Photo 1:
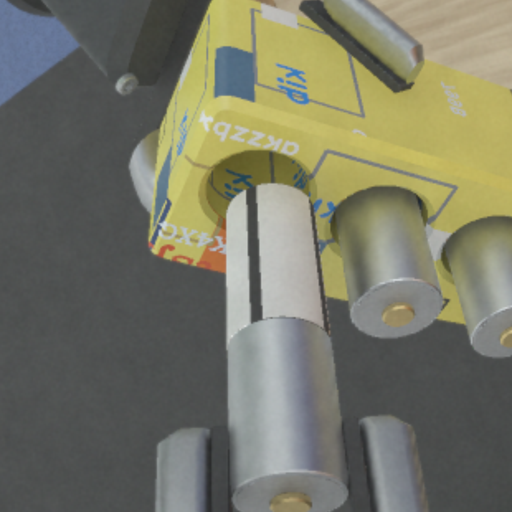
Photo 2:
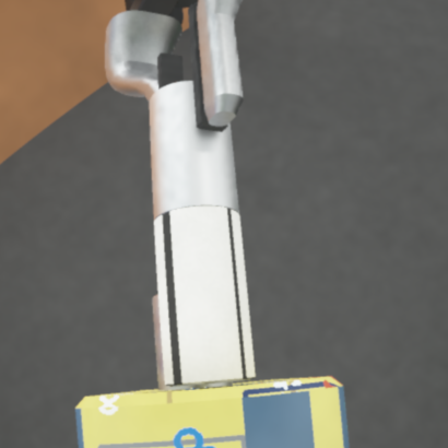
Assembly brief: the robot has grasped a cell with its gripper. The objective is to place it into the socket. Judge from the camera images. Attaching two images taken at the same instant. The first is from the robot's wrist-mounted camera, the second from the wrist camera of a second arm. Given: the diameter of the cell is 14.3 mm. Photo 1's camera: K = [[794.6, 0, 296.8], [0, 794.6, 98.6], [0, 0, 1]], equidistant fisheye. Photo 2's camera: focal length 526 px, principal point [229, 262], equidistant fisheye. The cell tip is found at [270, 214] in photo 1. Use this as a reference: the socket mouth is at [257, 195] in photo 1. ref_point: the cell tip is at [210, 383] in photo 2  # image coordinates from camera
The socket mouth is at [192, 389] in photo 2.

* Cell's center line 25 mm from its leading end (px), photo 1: [278, 338]
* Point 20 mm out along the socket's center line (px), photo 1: [262, 290]
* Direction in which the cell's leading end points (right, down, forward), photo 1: [-0.07, -0.58, 0.81]
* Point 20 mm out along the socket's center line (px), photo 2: [182, 260]
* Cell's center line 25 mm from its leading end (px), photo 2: [197, 230]
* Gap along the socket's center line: 0.07 cm
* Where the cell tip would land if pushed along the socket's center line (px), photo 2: [210, 387]
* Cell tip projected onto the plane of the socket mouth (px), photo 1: [270, 212]
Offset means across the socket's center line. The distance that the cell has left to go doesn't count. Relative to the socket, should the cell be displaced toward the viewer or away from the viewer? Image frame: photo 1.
Toward the viewer
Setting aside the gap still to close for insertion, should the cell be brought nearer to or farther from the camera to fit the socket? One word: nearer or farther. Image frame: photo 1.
nearer
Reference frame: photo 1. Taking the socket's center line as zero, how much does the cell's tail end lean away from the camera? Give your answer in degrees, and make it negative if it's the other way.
0
